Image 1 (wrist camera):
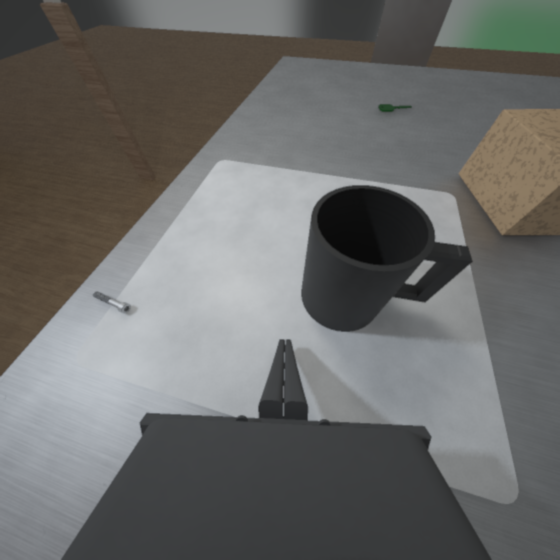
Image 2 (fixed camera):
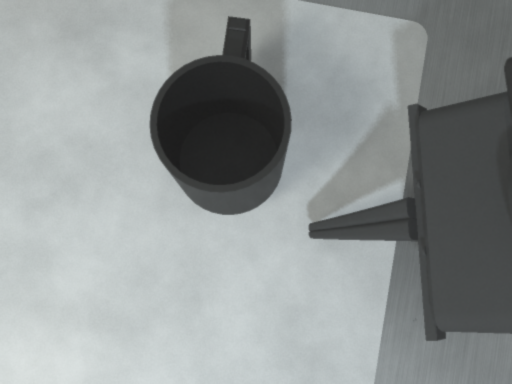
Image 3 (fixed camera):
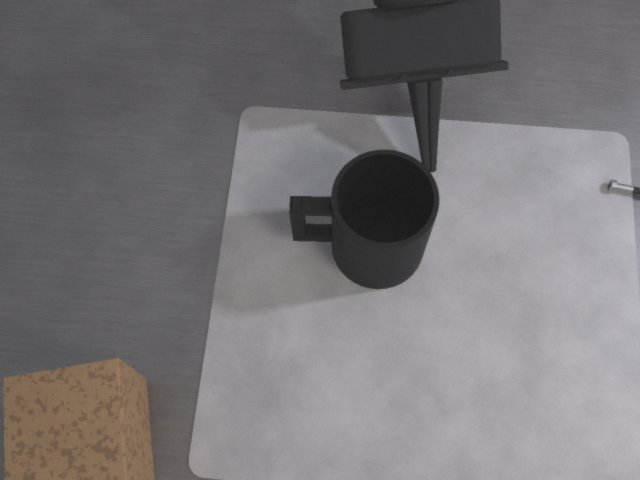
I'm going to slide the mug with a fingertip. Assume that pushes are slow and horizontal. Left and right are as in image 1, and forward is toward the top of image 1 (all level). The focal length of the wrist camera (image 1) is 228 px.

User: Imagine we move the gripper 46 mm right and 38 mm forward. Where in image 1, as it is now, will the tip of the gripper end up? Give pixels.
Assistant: (340, 297)

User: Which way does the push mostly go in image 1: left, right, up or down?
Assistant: right

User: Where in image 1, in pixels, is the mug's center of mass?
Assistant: (358, 271)

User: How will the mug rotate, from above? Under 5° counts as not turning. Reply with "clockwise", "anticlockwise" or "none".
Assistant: none
